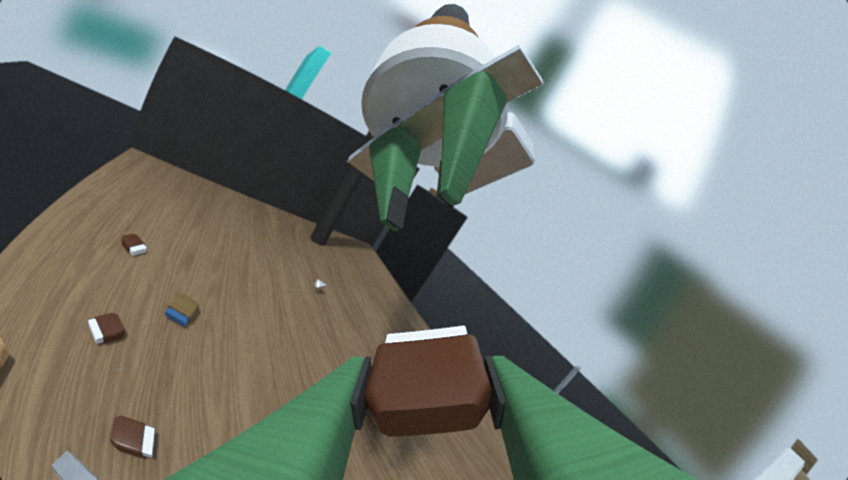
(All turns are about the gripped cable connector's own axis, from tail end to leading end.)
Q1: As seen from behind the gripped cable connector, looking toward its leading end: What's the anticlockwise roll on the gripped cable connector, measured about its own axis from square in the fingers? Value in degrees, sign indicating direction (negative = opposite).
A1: 7
